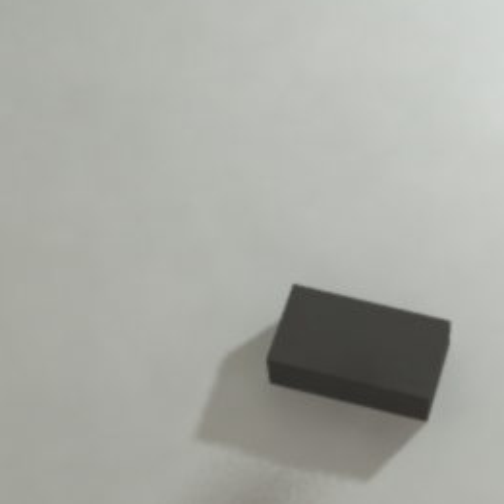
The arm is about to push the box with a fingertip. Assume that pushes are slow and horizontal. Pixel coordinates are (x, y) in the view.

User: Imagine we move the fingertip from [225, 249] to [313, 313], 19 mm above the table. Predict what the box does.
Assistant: It slides along with almost no turn.
